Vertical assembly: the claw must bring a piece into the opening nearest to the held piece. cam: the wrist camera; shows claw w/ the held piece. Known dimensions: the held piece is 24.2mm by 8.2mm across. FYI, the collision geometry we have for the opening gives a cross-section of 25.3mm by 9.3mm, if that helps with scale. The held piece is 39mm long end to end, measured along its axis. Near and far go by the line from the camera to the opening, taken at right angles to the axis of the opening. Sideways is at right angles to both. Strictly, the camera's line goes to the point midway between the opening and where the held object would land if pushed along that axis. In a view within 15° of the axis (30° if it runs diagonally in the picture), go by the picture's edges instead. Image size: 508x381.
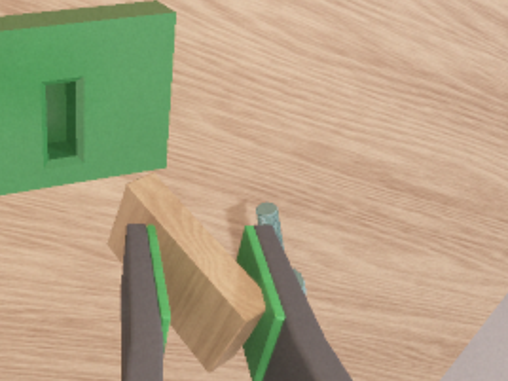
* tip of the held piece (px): (128, 209)
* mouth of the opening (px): (63, 124)
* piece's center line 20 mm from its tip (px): (181, 271)
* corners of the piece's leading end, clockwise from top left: (125, 183), (152, 171), (131, 231), (106, 243)
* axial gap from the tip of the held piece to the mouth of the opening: 43 mm
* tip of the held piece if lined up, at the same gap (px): (112, 199)
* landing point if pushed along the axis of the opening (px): (76, 133)
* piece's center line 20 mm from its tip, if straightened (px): (161, 258)
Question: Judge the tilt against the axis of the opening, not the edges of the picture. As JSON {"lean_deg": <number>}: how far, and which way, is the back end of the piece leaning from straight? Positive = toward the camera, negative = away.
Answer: {"lean_deg": -27}
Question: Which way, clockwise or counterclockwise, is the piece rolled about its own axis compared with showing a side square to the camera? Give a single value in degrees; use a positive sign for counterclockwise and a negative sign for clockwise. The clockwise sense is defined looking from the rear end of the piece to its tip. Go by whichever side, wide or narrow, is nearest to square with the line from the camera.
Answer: -34
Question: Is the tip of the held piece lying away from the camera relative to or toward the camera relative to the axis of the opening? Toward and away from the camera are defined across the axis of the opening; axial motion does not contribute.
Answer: away
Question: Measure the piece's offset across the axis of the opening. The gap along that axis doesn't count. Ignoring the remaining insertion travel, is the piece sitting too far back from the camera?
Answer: Yes.
